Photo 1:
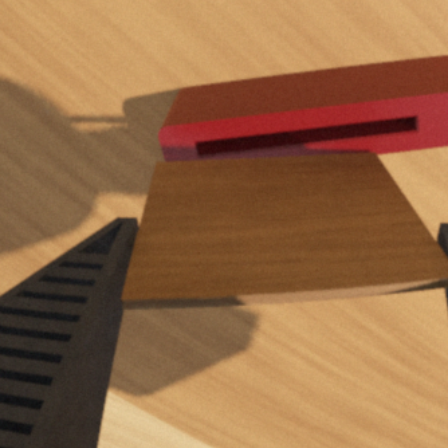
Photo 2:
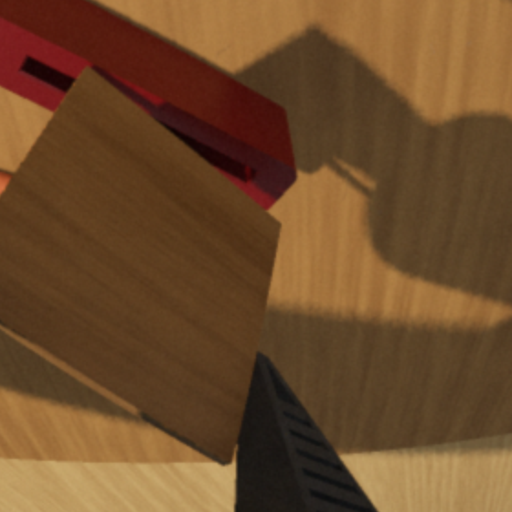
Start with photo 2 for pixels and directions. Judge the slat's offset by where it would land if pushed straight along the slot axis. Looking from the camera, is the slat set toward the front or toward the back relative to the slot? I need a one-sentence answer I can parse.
It is set toward the back.
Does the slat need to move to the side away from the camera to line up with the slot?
No
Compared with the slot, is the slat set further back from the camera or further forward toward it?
Further back
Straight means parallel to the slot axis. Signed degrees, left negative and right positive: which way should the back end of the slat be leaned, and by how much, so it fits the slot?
+11°
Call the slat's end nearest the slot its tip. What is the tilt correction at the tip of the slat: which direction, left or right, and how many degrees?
Left, 11°
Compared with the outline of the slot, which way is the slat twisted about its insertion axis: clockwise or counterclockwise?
It's twisted clockwise.
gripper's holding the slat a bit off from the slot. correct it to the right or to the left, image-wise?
to the left
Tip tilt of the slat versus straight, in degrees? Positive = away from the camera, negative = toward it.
-3°
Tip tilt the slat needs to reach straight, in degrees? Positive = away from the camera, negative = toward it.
+3°
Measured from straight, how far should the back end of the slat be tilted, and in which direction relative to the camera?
3°, toward the camera
